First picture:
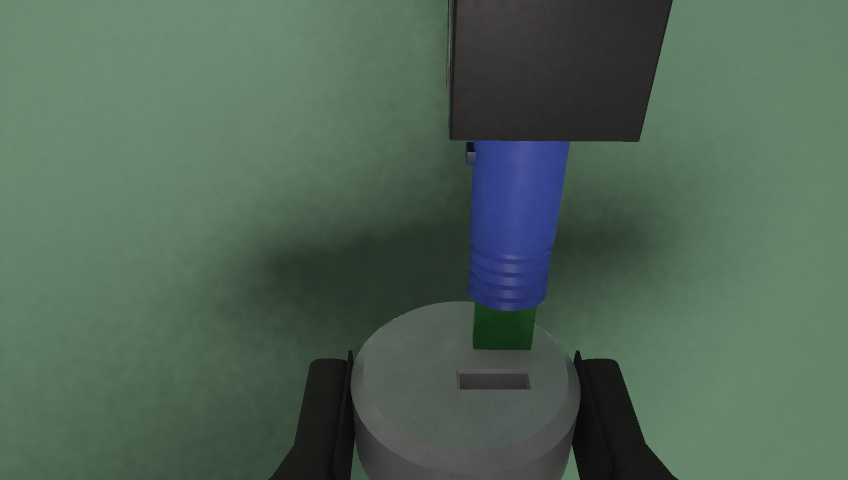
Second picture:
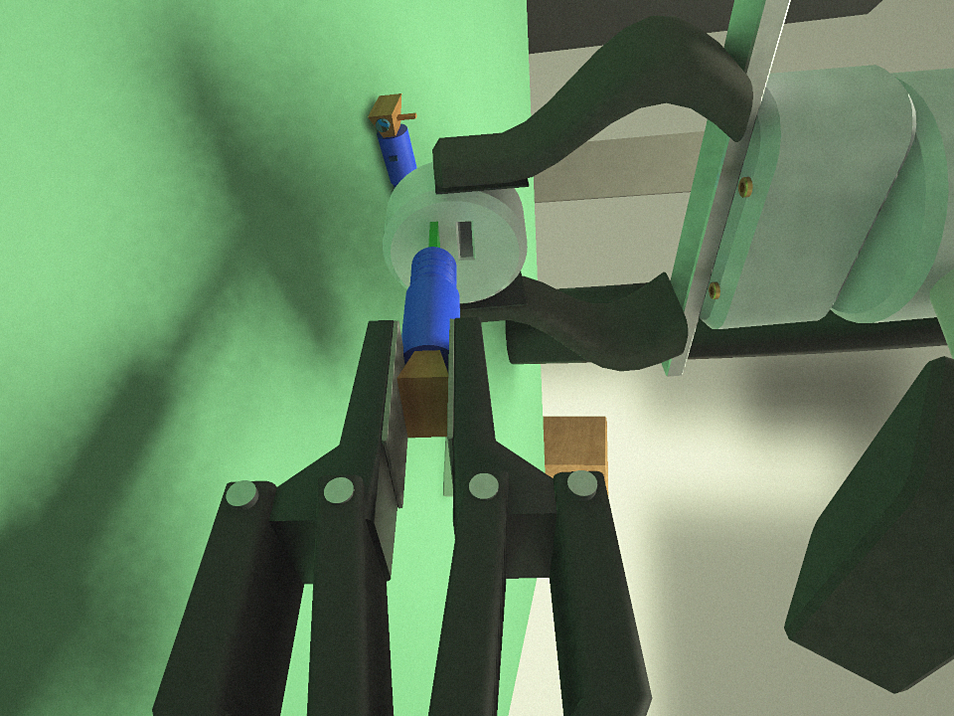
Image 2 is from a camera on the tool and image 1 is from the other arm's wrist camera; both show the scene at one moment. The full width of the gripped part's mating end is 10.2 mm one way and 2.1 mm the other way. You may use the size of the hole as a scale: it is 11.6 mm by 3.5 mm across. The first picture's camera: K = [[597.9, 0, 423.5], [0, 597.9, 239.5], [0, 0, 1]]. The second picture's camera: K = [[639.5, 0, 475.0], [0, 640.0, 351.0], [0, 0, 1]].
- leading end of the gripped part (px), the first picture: (501, 346)
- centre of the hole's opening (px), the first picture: (494, 378)
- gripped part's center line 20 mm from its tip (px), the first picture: (510, 252)
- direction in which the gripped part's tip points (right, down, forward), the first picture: [0.00, 0.84, 0.54]
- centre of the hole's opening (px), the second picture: (465, 241)
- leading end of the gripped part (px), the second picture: (435, 237)
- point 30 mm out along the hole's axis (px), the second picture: (466, 320)
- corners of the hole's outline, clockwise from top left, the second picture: (457, 223), (471, 222), (473, 258), (460, 258)
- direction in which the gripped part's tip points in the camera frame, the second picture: [-0.01, -0.73, 0.68]
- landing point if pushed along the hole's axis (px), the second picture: (435, 236)
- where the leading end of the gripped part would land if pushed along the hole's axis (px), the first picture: (501, 346)

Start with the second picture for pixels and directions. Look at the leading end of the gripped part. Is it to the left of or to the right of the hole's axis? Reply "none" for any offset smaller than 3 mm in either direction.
left

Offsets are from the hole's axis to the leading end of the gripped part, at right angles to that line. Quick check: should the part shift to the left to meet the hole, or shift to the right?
It should shift to the right.

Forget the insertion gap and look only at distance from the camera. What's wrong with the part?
Too close to the camera.

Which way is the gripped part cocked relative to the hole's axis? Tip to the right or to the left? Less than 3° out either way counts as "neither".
neither
